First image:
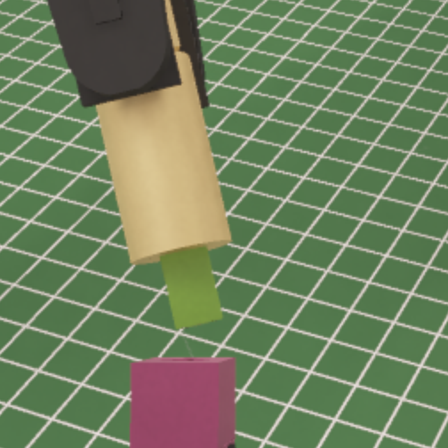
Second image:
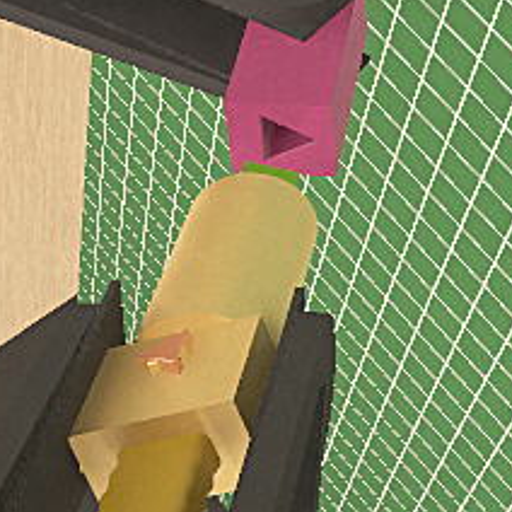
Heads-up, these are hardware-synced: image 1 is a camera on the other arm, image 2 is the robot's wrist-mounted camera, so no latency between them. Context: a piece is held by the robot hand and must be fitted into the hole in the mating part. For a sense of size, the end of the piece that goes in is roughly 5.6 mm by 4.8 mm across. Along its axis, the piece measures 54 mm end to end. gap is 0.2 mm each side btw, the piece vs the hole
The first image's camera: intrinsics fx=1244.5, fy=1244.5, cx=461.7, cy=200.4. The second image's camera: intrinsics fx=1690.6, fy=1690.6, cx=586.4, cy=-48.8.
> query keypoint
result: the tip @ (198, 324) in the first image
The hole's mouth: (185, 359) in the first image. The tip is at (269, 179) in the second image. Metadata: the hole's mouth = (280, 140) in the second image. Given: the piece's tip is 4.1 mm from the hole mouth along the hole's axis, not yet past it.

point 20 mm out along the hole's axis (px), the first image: (186, 190)
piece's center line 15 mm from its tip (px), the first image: (170, 201)
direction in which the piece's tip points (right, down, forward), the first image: [0.24, 0.97, -0.08]
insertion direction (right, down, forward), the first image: [0.01, 1.00, -0.07]
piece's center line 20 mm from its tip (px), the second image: (229, 292)
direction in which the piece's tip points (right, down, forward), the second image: [0.01, -0.40, 0.92]
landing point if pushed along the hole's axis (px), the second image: (276, 151)
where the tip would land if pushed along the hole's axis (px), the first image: (198, 360)
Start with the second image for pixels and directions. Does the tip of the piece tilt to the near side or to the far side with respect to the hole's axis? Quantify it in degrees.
13° to the far side
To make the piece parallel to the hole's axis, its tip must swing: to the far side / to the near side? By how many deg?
13° to the near side
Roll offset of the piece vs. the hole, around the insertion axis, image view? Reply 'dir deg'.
ccw 18
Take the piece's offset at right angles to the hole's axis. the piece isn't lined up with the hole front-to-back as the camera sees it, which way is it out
back, away from the camera
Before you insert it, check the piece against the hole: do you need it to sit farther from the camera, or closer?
Closer
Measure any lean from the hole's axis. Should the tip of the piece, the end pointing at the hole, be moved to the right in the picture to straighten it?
No
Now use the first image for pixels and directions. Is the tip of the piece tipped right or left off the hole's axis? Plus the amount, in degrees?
13° right
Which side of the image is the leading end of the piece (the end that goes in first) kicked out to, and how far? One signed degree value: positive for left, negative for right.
-13°
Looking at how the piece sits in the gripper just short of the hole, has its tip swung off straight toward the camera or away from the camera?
Its tip has swung 3° toward the camera.
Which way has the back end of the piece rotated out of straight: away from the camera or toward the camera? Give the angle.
Away from the camera, 3°
